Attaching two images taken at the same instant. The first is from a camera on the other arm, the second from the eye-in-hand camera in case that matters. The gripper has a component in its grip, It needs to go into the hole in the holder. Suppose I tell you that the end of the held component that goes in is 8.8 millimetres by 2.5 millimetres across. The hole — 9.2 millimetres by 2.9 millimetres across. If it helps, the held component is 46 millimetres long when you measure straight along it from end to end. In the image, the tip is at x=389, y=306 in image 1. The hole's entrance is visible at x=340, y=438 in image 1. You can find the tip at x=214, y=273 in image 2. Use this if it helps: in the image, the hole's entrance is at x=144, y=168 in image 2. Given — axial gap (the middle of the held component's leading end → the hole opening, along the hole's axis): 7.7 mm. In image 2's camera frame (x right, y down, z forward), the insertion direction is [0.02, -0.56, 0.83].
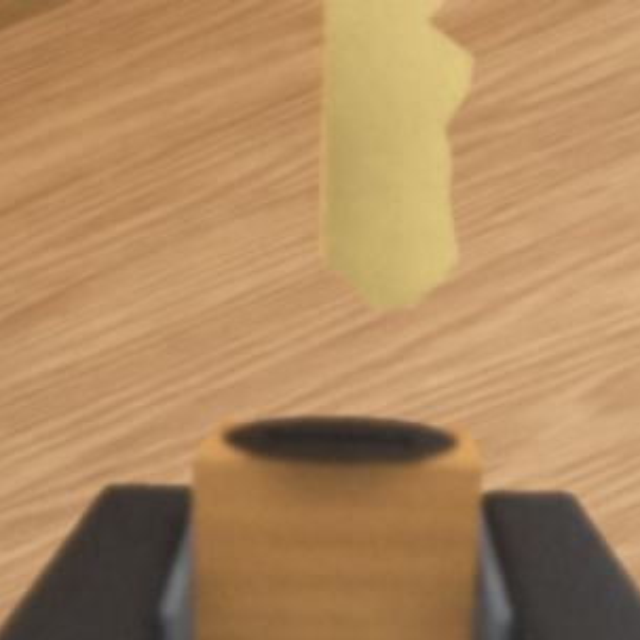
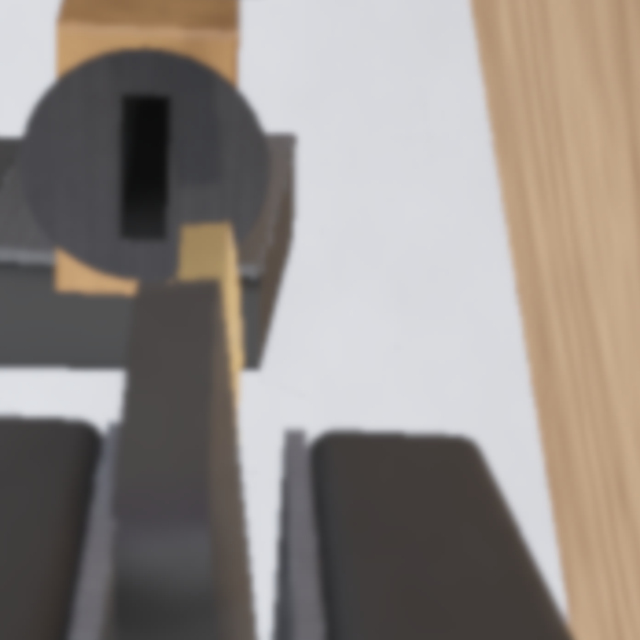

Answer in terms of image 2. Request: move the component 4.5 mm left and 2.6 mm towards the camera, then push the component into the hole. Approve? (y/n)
No. Twist the component 8° clockwise, as seen from its rear end. Then make that move, and slide it straight in.
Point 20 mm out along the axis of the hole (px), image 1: x=348, y=90
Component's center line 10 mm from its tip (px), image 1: x=395, y=138
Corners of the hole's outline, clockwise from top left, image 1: x=268, y=431, x=414, y=436, x=415, y=445, x=264, y=441
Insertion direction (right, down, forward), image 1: [-0.02, 0.95, 0.31]
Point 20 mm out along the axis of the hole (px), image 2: x=125, y=329
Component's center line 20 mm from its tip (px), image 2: x=206, y=461
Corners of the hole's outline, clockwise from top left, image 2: x=120, y=92, x=171, y=95, x=167, y=241, x=118, y=239
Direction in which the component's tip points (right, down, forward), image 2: [0.02, -0.56, 0.83]
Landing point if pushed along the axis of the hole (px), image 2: x=216, y=215
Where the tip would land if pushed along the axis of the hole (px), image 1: x=385, y=426
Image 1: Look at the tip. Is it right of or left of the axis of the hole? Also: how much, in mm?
2.8 mm right
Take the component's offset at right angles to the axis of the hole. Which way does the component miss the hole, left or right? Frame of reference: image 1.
right
